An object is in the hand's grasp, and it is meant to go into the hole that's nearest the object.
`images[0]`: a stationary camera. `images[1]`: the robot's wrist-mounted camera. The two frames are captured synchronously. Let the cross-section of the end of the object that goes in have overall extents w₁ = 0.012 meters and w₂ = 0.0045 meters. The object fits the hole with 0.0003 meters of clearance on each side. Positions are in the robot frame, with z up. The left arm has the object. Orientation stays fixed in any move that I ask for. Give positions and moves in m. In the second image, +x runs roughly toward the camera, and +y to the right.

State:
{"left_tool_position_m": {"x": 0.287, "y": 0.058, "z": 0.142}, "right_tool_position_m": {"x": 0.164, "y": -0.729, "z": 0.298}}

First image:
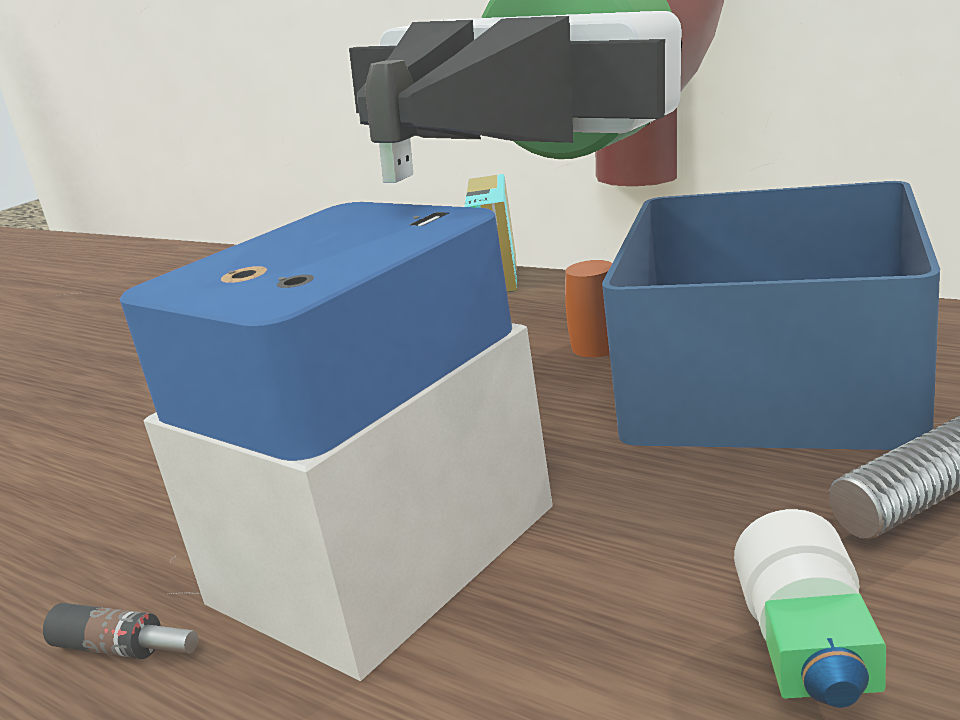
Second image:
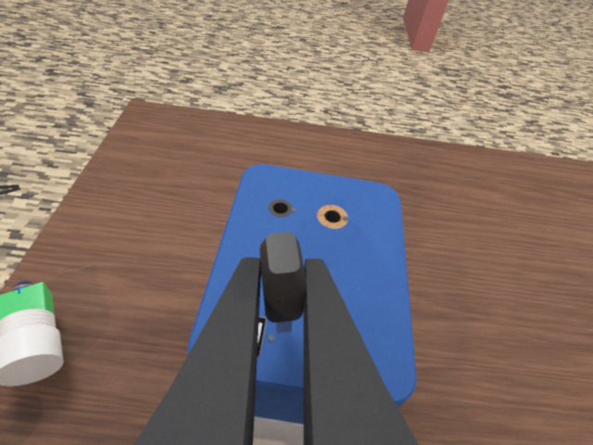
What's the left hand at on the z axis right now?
0.142 m
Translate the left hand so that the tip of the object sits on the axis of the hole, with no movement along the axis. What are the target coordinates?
{"x": 0.288, "y": 0.050, "z": 0.142}
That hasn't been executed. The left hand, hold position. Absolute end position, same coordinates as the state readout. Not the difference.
{"x": 0.287, "y": 0.058, "z": 0.142}
